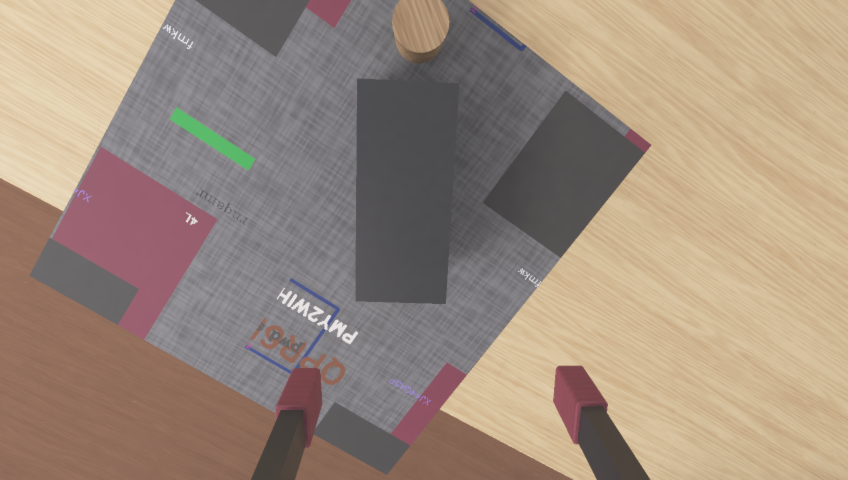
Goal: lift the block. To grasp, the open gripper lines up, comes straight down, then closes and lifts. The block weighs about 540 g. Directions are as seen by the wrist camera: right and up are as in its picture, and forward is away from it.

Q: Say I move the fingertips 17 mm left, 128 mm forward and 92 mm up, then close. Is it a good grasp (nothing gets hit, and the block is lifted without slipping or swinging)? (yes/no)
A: yes

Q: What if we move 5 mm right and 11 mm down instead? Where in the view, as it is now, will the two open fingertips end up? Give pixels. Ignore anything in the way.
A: (334, 420) and (566, 416)

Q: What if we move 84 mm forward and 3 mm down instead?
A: (355, 344) and (511, 342)

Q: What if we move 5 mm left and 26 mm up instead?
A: (306, 313) and (538, 312)

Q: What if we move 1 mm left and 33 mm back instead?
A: (291, 423) and (580, 419)
